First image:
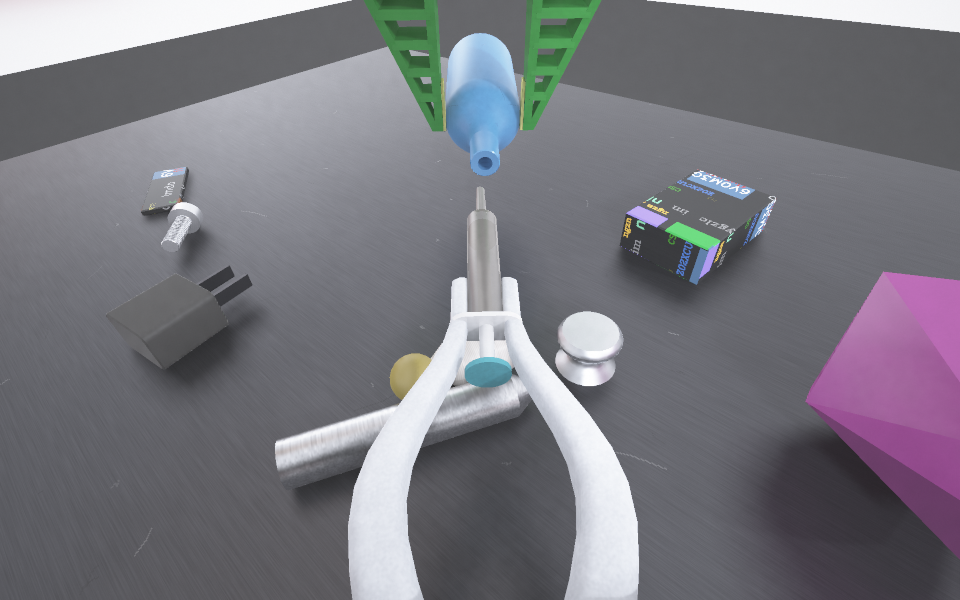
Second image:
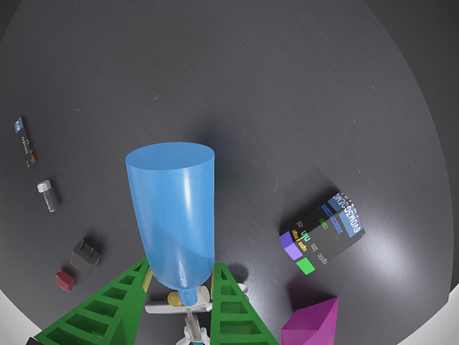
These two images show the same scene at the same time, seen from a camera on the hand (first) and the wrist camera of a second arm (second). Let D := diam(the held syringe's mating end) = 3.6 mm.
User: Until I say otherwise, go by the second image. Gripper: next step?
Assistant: Swing the held syringe's back end 2 deg toward the viewer, pivoting on its tip. Move the held syringe 1.9 mm to the right and 1.4 mm toward the viewer. Then push it straight in.
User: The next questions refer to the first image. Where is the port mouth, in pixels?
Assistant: (485, 163)
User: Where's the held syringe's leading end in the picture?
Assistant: (480, 190)
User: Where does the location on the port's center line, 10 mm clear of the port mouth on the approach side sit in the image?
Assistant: (485, 177)
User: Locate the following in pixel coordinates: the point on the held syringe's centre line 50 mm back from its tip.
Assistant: (484, 290)
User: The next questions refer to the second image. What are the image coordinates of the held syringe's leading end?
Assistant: (188, 309)
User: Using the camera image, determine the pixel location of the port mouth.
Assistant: (188, 299)
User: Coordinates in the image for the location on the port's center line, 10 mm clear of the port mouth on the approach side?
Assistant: (190, 306)
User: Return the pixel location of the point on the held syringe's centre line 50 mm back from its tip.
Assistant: (195, 332)
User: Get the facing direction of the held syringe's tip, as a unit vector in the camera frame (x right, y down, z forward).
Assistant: [0.03, -0.91, -0.42]
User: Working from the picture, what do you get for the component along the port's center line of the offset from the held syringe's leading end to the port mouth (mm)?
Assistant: 17.1 mm
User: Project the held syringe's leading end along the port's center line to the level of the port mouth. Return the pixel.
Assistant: (185, 297)
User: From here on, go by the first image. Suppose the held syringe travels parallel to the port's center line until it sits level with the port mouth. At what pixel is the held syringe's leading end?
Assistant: (479, 165)
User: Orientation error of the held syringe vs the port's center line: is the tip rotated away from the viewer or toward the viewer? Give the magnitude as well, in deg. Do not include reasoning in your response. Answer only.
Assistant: toward, 2 deg
